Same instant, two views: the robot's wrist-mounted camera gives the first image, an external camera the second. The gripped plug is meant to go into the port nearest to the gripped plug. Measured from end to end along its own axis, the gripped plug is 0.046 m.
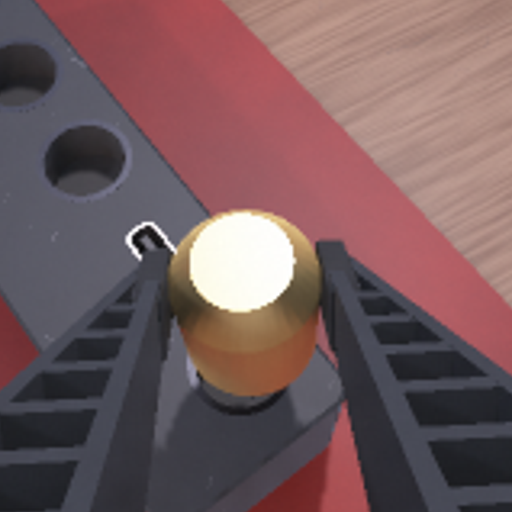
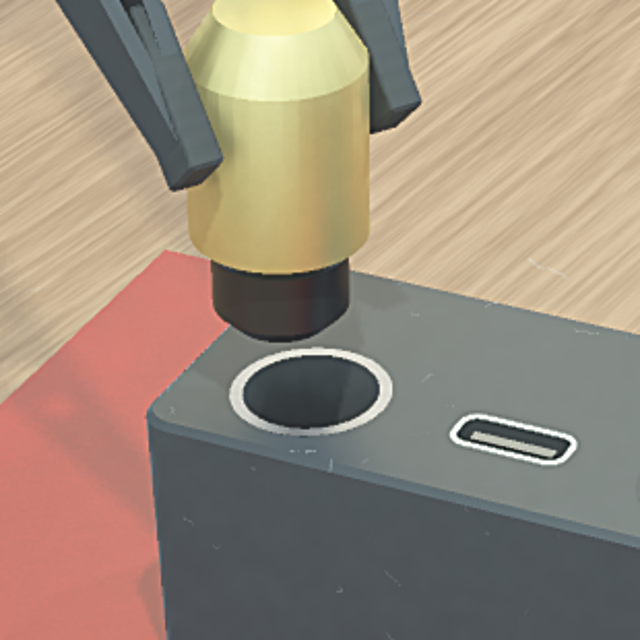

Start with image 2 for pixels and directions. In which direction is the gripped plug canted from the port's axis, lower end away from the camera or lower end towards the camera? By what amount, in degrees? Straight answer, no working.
0°
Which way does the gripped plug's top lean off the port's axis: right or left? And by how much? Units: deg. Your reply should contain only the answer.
right, 2°
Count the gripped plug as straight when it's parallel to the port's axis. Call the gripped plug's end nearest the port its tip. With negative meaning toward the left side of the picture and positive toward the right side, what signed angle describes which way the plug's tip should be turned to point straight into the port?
+2°
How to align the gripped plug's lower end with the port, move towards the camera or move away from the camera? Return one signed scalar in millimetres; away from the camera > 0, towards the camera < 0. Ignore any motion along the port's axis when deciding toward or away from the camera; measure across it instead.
-0.5
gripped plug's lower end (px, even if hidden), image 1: (254, 353)
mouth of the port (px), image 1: (240, 362)
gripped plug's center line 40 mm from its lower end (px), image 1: (243, 276)
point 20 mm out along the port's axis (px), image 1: (238, 331)
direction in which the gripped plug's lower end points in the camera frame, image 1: [0.03, 0.46, 0.89]
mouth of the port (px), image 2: (311, 391)
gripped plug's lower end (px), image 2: (281, 318)
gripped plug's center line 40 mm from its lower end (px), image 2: (275, 52)
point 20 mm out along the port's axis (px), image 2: (303, 266)
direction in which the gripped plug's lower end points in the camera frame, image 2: [-0.04, 0.83, 0.56]
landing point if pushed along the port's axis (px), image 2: (286, 391)
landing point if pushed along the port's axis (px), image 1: (254, 370)
